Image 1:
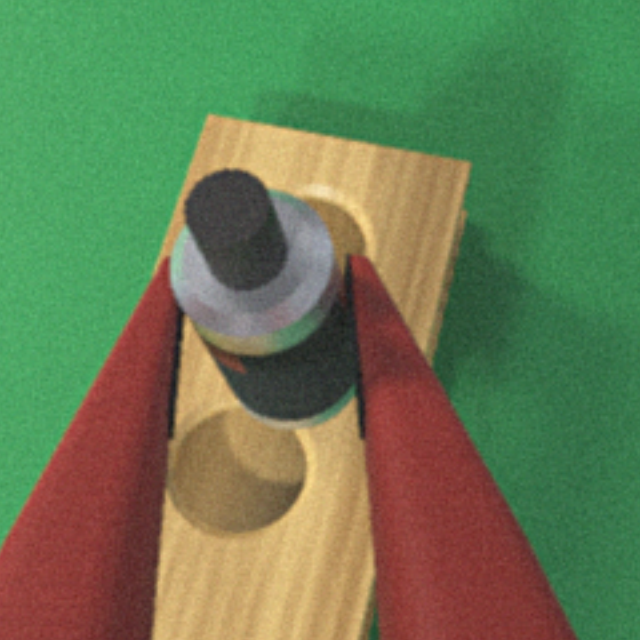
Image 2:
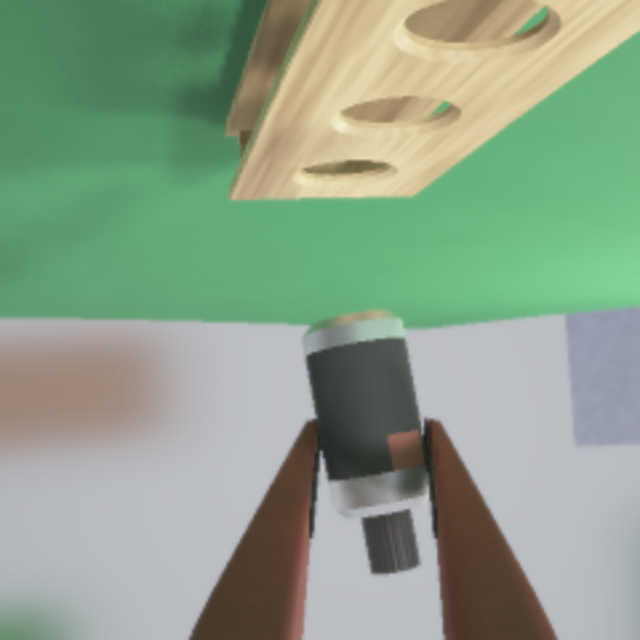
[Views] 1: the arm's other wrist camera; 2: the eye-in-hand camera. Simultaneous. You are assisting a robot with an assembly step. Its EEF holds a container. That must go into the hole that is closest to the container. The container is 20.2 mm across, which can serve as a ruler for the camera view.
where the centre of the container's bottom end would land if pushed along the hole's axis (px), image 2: (335, 122)
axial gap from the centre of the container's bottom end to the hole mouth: 41.0 mm
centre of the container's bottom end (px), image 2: (349, 319)
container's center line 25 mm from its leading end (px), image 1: (267, 298)

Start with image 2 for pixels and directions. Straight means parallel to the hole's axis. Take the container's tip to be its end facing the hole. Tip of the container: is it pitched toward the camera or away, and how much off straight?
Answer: Away, 2°

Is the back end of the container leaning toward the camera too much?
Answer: Yes
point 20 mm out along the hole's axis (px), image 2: (404, 211)
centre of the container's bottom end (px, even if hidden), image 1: (298, 368)
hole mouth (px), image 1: (239, 464)
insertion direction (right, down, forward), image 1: [0.08, 0.47, 0.88]
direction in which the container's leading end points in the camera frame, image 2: [-0.18, -0.98, 0.00]
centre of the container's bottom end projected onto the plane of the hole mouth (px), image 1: (311, 463)
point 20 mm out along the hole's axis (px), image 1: (227, 422)
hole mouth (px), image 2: (396, 118)
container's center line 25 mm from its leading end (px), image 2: (372, 443)

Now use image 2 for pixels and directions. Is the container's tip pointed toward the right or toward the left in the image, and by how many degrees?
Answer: Toward the left, 6°

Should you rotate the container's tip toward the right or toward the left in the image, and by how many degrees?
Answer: Toward the right, 6°

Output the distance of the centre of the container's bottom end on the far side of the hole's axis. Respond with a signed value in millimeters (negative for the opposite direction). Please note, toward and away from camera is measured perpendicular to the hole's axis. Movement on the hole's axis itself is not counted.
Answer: -0.3

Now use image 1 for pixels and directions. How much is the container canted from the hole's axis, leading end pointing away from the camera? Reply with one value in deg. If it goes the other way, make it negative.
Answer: 1
